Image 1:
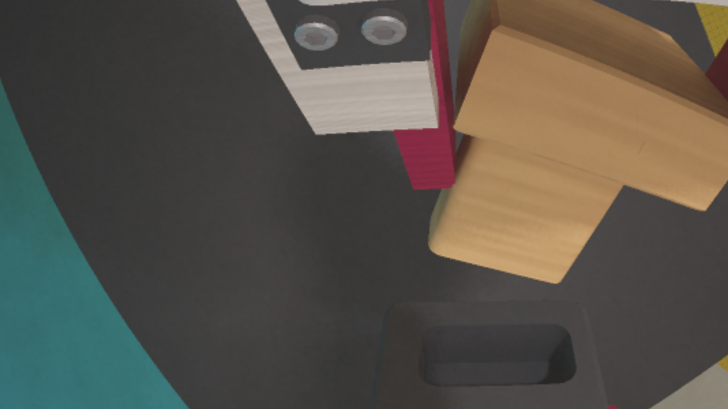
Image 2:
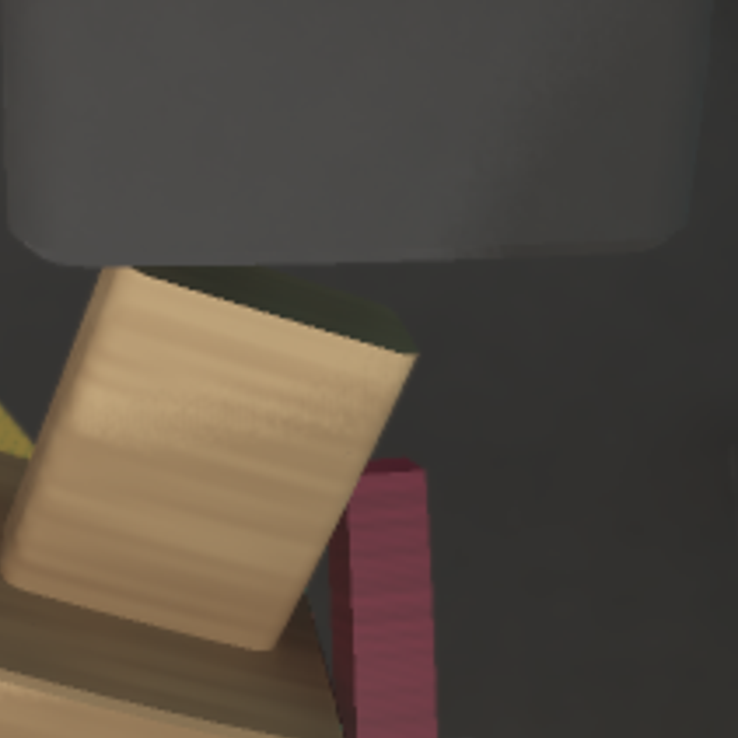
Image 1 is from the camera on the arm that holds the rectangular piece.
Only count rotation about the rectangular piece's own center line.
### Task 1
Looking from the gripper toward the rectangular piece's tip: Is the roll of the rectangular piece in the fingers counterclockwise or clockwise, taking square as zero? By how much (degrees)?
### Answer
clockwise, 1°
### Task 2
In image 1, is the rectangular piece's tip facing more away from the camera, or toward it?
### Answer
away
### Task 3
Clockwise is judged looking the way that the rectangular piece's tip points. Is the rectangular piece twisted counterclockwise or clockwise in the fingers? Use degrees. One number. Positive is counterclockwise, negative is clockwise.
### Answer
-1
